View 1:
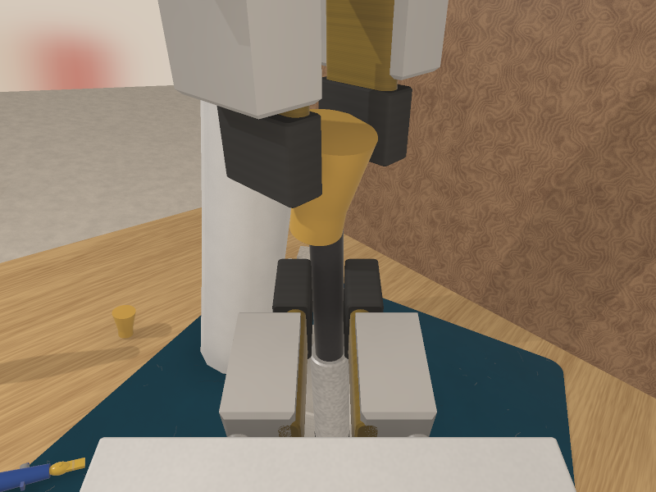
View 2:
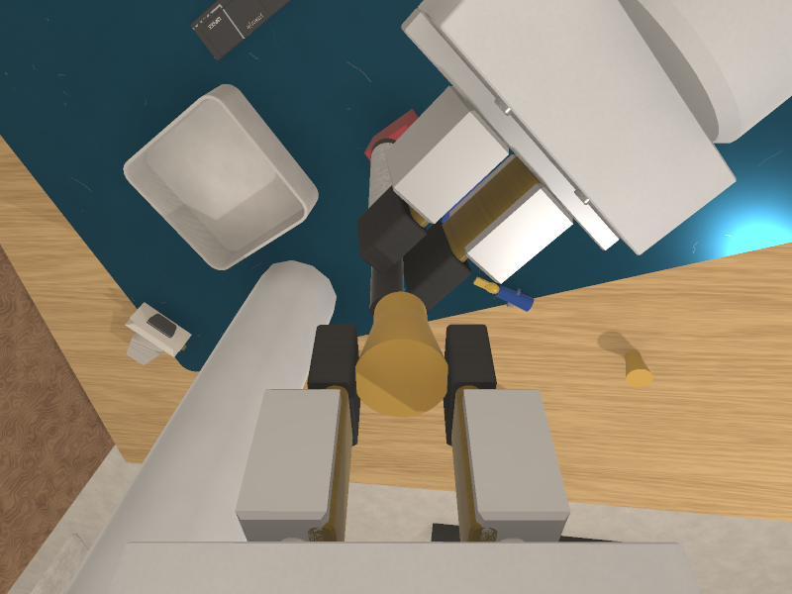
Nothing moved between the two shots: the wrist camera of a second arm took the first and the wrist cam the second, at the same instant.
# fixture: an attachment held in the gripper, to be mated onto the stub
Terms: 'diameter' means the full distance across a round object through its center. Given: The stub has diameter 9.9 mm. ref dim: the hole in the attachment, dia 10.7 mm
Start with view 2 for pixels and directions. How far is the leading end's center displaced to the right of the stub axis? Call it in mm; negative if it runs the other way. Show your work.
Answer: Leading end at (400, 314), stub at (387, 310)
Gap along the axis ≈ 1.6 mm
Pushed straight on, it lands at (400, 310)
Its miss has a component of 12.9 px to the right
Scale that way ≈ 3.56 px/mm
Offset = 12.9 / 3.56 = 3.6 mm
Final answer: 3.6
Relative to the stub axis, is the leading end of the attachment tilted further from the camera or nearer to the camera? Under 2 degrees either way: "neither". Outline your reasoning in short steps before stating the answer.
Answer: If it were straight, the attachment would be seen about 43° from end-on
It's seen about 31° from end-on
Its tail end leans 43 - 31 = 12° nearer to the camera, so its leading end points further from the camera
Final answer: further
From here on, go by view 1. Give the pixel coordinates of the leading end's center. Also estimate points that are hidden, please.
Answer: (316, 229)
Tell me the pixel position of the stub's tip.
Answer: (325, 229)
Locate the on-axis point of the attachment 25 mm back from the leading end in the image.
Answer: (327, 148)
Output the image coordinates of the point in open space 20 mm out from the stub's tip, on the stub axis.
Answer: (323, 162)
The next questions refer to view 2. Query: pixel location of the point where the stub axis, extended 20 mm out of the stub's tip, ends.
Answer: (387, 363)
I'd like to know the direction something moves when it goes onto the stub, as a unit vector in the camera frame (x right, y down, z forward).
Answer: [-0.01, -0.65, 0.76]
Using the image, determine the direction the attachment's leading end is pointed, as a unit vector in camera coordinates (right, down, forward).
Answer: [0.00, -0.48, 0.88]
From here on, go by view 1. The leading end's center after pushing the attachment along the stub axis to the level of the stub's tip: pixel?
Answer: (316, 234)
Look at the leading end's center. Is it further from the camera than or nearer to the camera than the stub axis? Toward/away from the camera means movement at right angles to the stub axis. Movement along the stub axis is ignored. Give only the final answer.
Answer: nearer
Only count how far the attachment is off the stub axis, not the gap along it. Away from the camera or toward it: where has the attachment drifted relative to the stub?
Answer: Toward it
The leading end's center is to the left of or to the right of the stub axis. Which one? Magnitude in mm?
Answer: left, 2.7 mm
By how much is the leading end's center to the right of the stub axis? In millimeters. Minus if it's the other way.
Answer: -2.7
